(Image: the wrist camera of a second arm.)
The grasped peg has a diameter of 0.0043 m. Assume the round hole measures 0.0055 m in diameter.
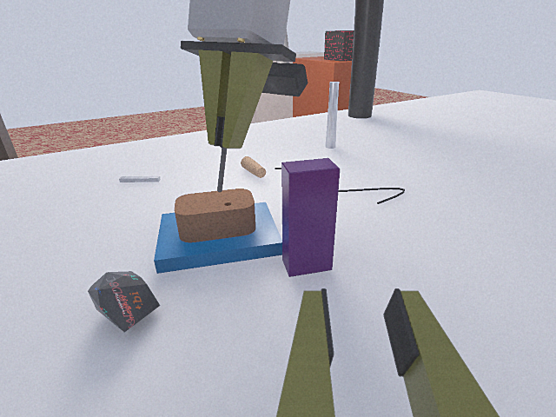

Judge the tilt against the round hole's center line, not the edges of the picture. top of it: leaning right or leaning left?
right

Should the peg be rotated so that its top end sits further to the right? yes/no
no

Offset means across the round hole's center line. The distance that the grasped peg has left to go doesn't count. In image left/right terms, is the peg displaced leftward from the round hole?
Yes

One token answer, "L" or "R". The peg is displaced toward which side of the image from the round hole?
L

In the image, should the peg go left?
No

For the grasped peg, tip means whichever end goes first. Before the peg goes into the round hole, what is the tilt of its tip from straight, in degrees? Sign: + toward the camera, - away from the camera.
+12.3°

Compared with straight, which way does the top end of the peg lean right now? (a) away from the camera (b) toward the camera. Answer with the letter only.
a
